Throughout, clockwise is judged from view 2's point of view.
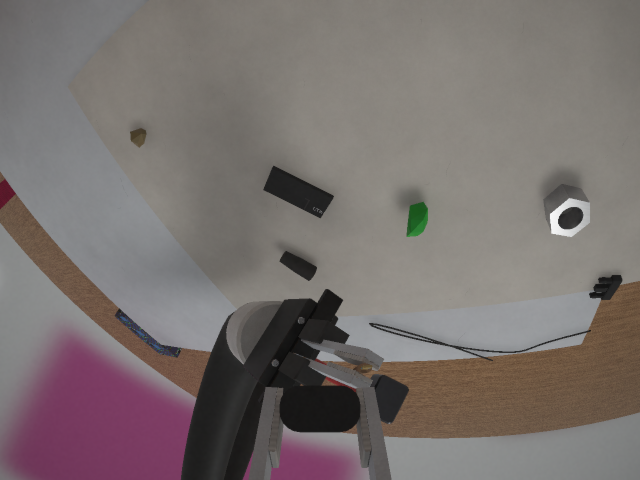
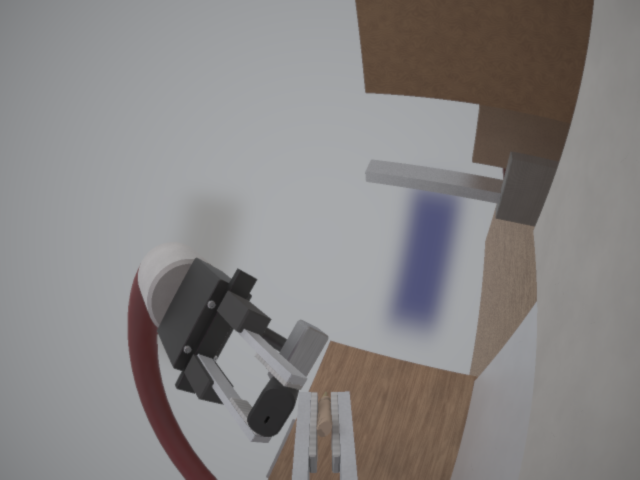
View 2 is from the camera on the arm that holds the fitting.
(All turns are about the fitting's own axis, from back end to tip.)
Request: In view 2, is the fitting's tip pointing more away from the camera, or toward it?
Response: Away
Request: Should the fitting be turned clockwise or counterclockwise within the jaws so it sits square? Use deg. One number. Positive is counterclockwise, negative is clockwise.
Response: +29
